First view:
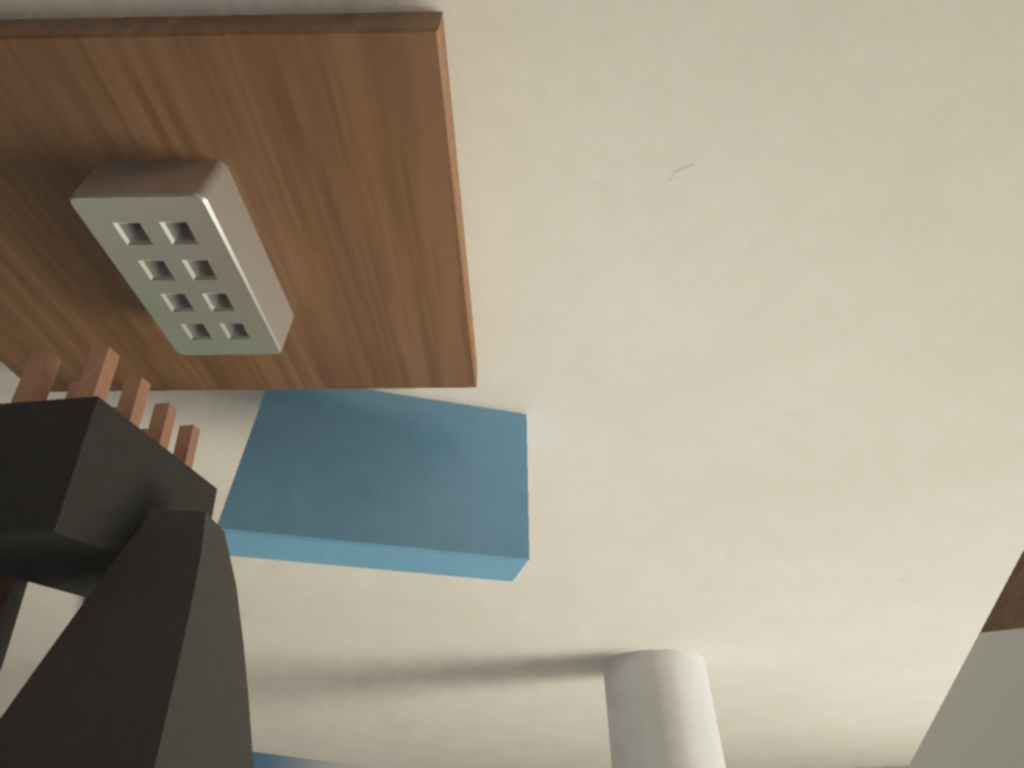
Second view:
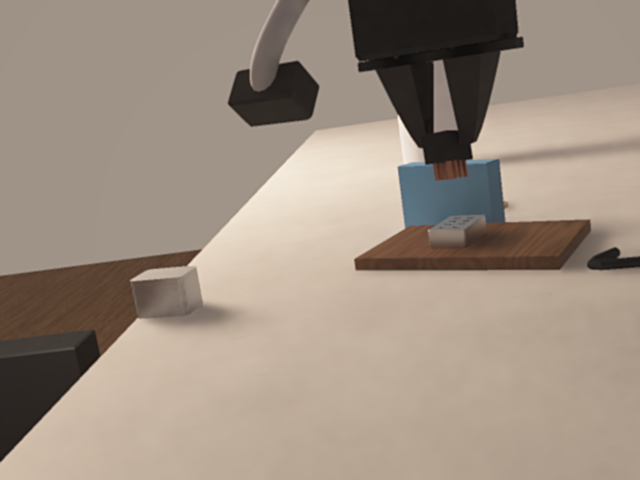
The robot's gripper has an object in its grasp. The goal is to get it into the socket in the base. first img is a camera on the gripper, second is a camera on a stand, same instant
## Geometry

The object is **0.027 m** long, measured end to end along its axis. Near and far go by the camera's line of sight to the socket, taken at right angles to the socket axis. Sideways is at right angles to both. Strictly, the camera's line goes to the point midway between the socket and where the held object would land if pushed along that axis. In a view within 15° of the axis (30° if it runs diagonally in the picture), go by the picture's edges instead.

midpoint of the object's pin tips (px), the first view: [126, 396]
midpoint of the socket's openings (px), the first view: [188, 287]
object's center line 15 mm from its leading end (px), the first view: [100, 486]
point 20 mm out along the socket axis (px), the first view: [144, 366]
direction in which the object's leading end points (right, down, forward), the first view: [-0.10, -0.85, 0.51]
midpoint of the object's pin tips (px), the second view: [452, 178]
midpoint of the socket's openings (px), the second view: [457, 222]
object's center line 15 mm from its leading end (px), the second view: [448, 153]
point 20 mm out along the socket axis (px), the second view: [453, 189]
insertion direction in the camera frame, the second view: [0.14, 0.97, 0.20]
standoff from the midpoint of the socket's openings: 26.4 mm
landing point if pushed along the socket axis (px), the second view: [457, 222]
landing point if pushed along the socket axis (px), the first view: [188, 286]
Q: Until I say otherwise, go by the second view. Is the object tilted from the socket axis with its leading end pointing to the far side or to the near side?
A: near side
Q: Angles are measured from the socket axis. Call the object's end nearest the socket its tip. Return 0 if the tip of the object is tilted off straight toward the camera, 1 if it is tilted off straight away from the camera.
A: 0
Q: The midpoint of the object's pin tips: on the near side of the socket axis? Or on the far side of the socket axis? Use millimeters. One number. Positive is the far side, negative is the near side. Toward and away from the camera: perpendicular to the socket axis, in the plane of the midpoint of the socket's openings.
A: -0.1
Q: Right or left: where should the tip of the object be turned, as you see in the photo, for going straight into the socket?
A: left
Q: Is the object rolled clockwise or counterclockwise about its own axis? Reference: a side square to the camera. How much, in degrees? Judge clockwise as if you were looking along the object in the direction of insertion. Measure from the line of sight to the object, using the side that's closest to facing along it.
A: 22° clockwise
